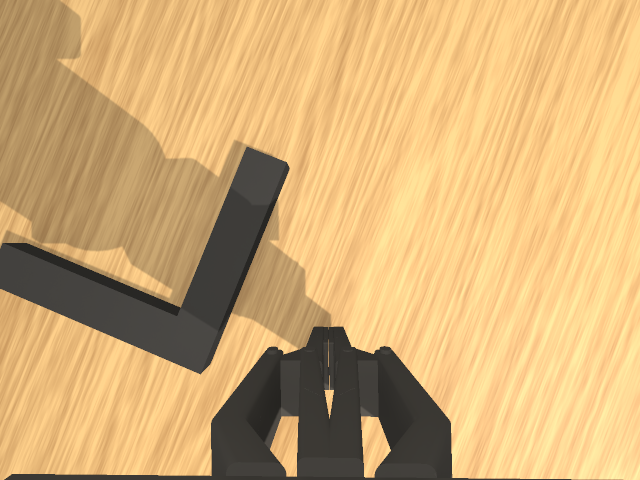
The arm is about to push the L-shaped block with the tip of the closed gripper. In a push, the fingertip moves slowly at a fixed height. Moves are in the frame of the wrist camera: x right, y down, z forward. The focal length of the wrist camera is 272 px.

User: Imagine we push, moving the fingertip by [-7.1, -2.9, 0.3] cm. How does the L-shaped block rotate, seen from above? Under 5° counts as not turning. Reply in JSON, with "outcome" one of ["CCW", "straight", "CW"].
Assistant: {"outcome": "straight"}
